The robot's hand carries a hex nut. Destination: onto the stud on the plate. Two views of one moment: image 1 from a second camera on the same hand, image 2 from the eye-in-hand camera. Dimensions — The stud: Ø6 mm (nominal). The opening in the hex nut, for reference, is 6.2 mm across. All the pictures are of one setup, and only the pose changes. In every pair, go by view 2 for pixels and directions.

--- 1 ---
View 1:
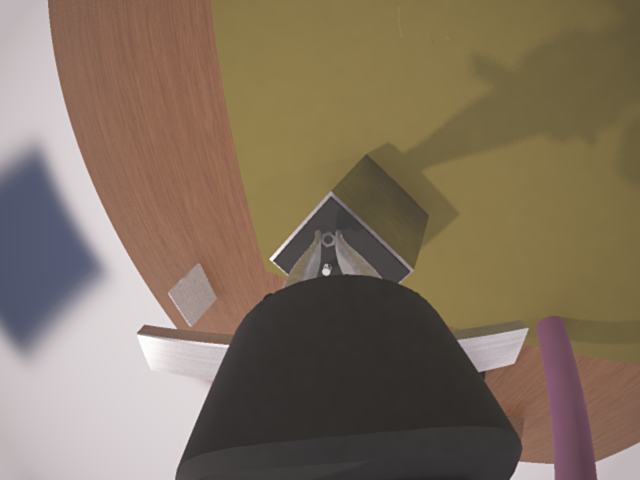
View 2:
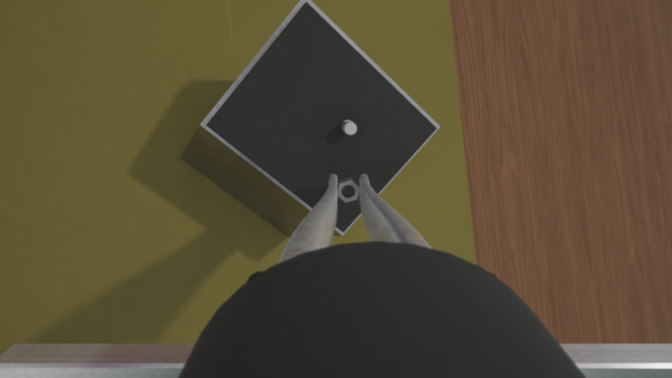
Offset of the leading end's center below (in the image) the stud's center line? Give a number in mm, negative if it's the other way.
27
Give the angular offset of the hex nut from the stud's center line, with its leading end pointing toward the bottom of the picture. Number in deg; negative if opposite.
0
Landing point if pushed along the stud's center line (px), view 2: (347, 186)

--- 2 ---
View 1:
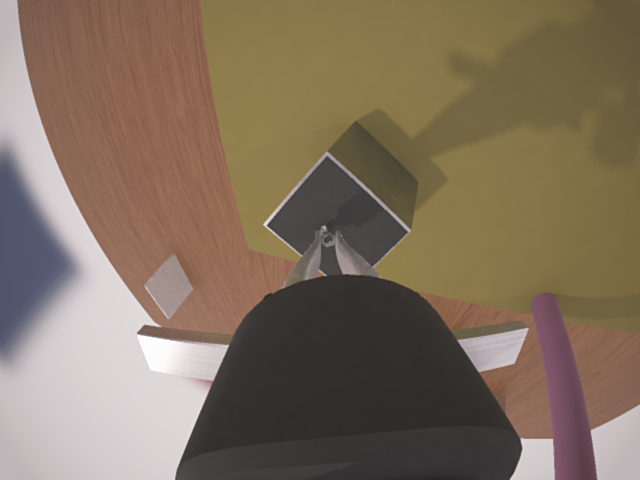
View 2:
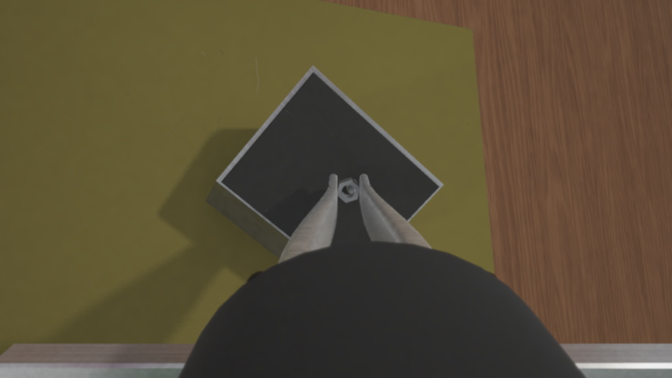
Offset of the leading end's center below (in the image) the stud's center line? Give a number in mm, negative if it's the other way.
-1
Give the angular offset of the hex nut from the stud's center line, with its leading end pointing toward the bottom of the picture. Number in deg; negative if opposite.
-3
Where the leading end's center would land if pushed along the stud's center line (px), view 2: (347, 185)

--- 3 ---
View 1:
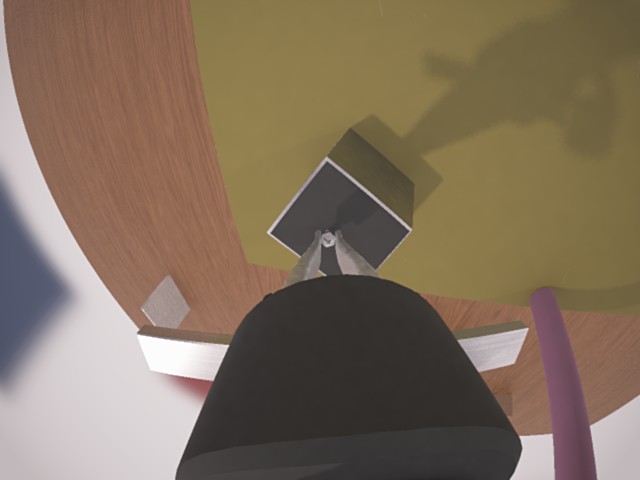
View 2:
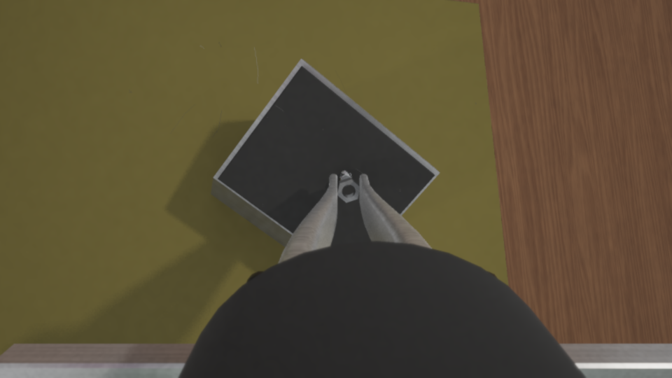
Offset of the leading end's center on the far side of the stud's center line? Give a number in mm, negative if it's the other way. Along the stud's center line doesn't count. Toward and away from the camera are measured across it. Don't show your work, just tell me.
2
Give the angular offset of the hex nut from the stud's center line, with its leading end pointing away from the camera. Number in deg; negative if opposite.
2
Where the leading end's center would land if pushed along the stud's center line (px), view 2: (347, 184)

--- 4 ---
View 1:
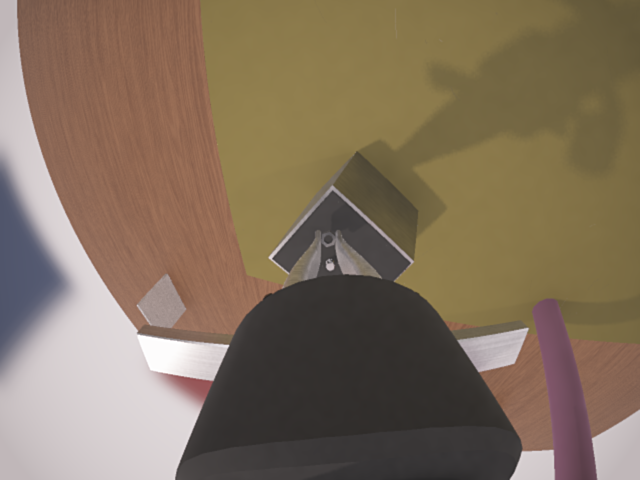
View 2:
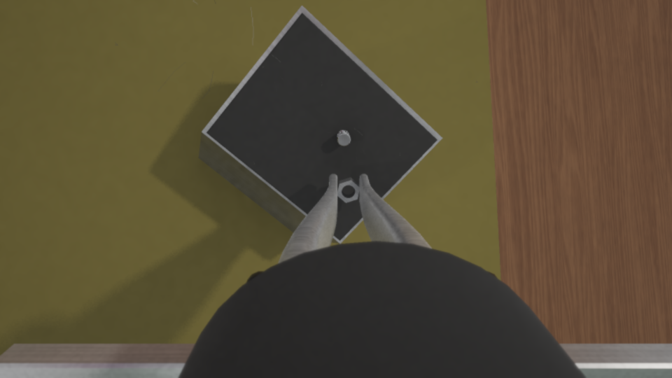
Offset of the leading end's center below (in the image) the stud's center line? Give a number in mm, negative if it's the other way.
23
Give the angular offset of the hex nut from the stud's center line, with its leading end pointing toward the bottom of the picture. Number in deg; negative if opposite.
0
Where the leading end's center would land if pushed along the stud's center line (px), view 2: (347, 187)

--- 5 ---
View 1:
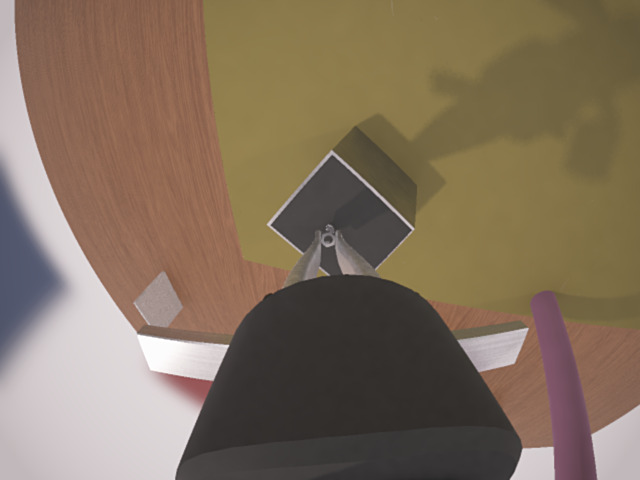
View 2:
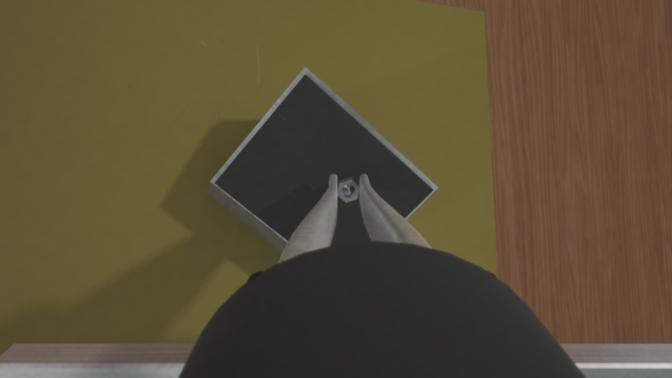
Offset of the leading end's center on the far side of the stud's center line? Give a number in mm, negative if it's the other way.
-3
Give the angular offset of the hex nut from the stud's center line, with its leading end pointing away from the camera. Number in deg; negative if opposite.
3
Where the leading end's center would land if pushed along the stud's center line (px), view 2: (347, 185)
